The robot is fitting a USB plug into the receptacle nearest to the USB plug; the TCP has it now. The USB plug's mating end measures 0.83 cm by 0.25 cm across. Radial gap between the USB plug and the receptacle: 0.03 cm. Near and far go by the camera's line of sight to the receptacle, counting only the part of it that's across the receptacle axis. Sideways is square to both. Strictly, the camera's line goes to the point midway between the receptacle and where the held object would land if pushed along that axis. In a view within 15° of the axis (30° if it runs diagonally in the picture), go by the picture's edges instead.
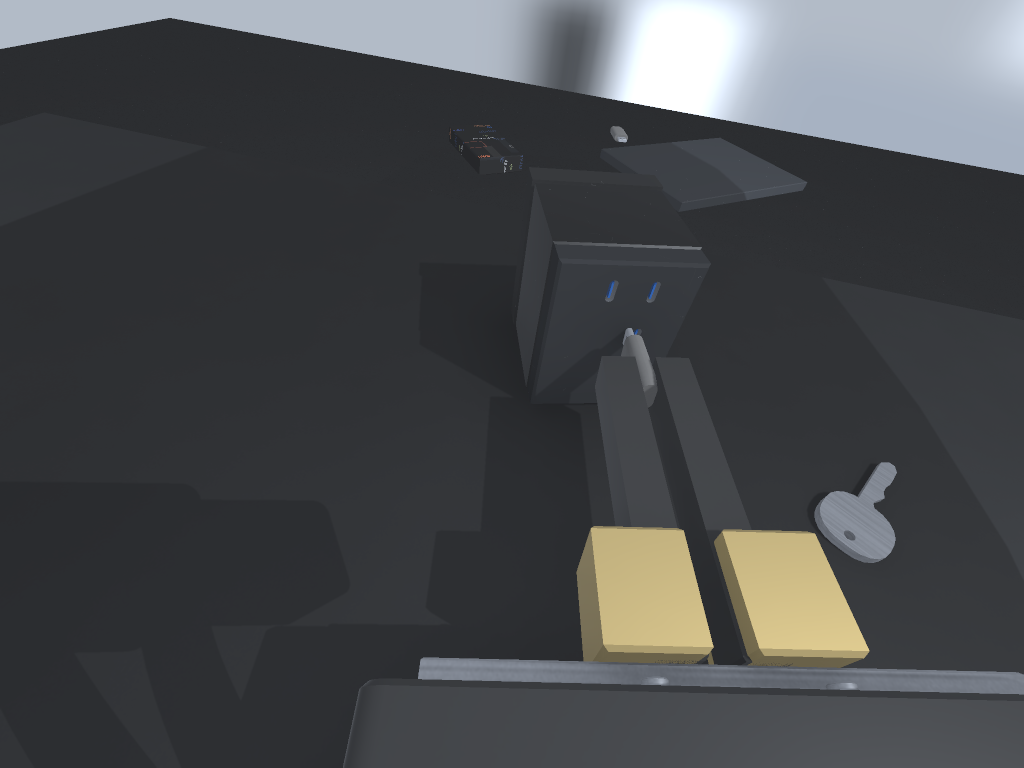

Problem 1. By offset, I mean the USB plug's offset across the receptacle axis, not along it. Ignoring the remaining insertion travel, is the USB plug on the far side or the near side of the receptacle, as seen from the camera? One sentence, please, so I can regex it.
It is on the near side.

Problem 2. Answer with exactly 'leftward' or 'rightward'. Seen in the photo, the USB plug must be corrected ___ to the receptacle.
rightward

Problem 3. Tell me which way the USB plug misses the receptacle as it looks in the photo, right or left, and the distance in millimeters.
Left, 3 millimeters

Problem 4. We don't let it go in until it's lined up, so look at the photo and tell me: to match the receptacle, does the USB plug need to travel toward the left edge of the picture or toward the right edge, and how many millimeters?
Toward the right edge, 3 mm

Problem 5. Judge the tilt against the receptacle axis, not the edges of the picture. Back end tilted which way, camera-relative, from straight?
Toward the camera.

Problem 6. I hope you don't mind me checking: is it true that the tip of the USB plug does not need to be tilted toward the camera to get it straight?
No

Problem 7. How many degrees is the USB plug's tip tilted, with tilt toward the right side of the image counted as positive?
2.9°

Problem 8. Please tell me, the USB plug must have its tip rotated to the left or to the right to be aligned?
To the left.

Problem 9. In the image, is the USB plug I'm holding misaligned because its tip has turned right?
Yes
